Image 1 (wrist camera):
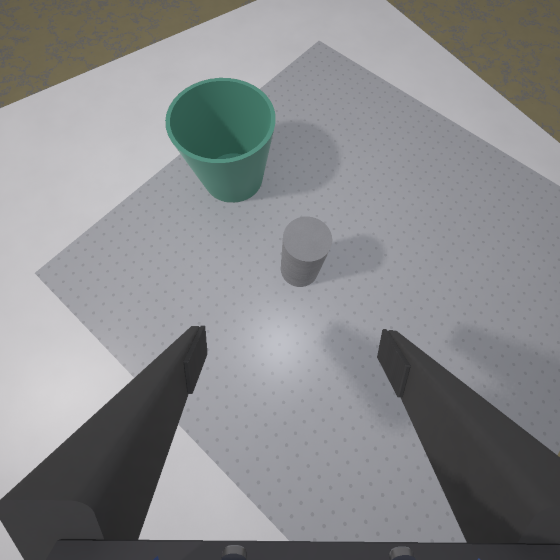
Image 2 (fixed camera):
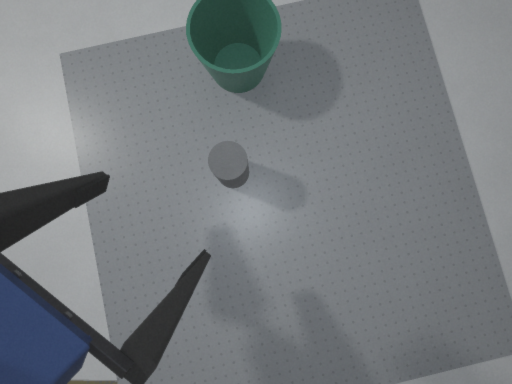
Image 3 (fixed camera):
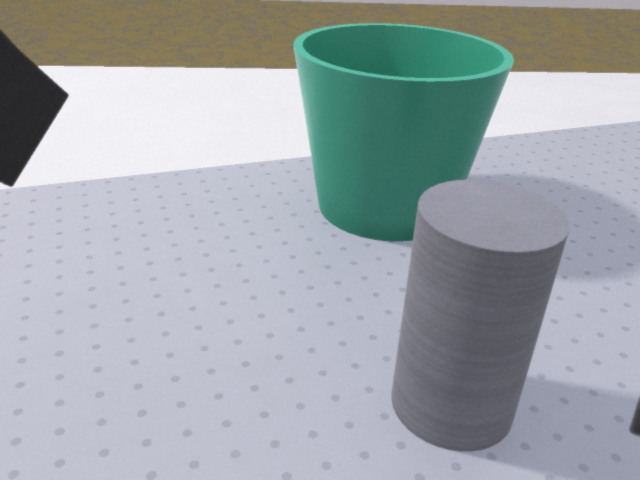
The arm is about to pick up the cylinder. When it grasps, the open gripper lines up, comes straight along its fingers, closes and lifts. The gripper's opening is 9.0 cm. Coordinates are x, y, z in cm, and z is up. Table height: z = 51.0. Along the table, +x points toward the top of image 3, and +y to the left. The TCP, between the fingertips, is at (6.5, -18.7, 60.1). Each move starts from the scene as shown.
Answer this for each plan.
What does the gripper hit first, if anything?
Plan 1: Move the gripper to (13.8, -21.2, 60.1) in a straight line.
Nothing
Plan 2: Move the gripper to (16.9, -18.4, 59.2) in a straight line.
Nothing
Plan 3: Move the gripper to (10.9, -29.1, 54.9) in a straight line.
The cylinder
